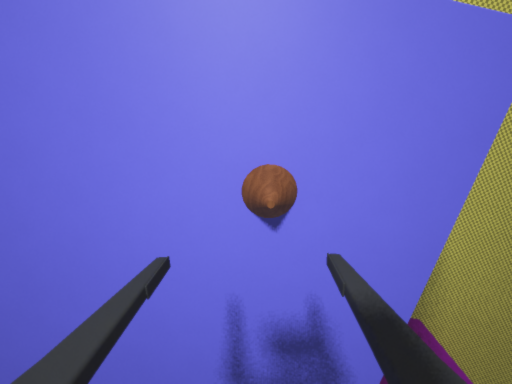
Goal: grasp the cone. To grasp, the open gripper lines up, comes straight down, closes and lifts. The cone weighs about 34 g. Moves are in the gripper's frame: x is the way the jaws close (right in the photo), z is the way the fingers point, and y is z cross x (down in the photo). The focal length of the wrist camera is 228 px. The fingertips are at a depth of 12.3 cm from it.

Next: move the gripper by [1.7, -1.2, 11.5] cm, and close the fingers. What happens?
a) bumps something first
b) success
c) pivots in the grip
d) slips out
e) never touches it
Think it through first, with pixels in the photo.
Open fingertips: [228, 188] and [312, 185]
Their height above the table: 2.9 cm
Way in: clear.
The fingers overlap it by 0.8 cm from their tips.
They meet a corner or a slope.
That's too steep for friction to hold.
Answer: d

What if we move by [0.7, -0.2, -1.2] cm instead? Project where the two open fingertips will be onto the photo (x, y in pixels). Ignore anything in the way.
[174, 271] and [348, 268]

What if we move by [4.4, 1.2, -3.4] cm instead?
[246, 332] and [459, 330]

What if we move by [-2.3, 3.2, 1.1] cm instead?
[146, 296] and [281, 295]

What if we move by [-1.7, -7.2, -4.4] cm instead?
[15, 123] and [318, 110]

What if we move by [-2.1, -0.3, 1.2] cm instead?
[142, 247] and [284, 244]

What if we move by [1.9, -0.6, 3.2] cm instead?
[215, 226] and [342, 223]

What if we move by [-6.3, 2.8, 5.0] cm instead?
[121, 259] and [226, 257]

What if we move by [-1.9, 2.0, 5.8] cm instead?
[178, 244] and [282, 242]
